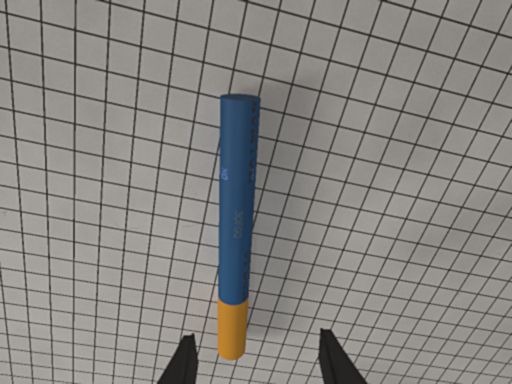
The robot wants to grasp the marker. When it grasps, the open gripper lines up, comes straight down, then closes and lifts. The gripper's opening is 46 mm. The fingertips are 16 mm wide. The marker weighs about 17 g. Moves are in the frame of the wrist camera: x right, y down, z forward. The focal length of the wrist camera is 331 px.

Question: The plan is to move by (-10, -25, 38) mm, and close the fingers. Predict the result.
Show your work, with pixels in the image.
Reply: Open fingertips: (190, 261) and (283, 257)
Their height above the table: 8 mm
Way in: clear.
The fingers overlap it by 8 mm from their tips.
Width at the pads: 16 mm
Once gripped, the pads press on it about 5° from head-on.
Weight: about 17 g
Center of mass: (235, 246), 7 mm horizontally from the middle of where it's gripped
The pads can hold that.
Answer: It's held firmly, and lifts cleanly.
